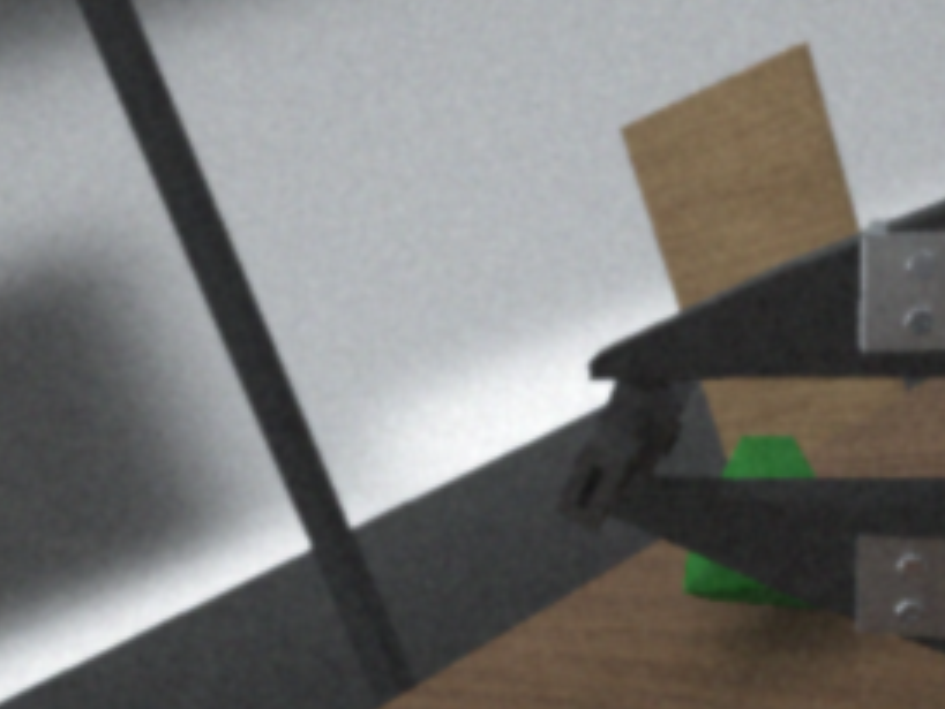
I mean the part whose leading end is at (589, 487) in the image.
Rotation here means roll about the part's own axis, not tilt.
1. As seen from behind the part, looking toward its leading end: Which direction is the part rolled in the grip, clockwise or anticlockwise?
anticlockwise

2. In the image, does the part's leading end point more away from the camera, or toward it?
toward
